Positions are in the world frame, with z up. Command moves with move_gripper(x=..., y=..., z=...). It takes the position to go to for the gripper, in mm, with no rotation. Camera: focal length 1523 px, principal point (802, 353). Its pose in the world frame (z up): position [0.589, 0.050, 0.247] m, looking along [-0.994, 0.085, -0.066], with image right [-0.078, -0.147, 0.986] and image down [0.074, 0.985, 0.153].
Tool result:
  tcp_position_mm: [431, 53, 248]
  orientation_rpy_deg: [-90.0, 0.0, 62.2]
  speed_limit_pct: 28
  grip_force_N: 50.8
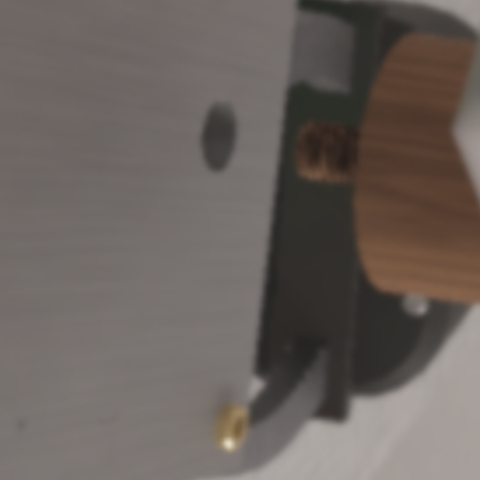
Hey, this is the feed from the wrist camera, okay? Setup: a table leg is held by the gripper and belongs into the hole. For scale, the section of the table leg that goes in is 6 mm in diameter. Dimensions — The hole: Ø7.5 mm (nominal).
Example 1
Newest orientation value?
[-90.0, 0.0, 62.2]
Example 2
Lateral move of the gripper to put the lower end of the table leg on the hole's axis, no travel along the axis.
move_gripper(x=431, y=53, z=248)
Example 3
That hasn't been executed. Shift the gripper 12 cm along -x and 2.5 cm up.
move_gripper(x=311, y=53, z=273)
